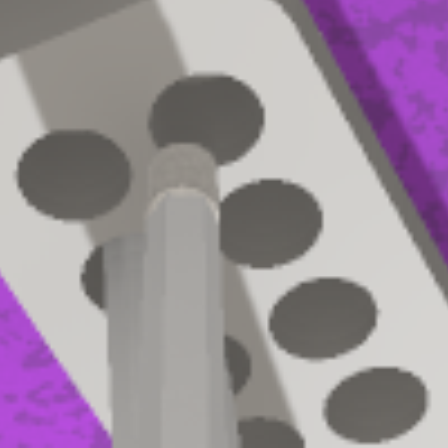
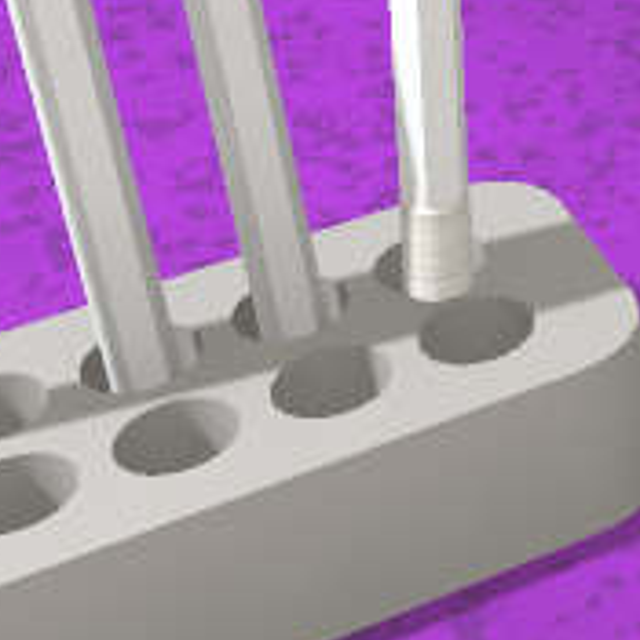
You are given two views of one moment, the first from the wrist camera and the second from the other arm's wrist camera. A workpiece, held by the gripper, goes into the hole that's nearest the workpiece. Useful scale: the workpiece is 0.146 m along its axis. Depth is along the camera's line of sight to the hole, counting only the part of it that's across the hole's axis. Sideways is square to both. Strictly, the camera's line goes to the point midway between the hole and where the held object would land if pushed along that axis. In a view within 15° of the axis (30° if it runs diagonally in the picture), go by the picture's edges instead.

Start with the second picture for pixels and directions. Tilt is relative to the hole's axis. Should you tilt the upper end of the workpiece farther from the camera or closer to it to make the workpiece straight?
closer
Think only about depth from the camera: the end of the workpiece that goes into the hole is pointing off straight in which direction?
Toward the camera
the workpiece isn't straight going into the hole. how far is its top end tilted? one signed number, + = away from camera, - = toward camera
+2.5°
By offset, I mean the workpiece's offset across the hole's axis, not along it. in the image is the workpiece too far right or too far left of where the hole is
too far left
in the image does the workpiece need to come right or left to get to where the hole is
right
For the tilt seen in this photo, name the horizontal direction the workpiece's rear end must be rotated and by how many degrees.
Left, 6.3°
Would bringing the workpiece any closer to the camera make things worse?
No
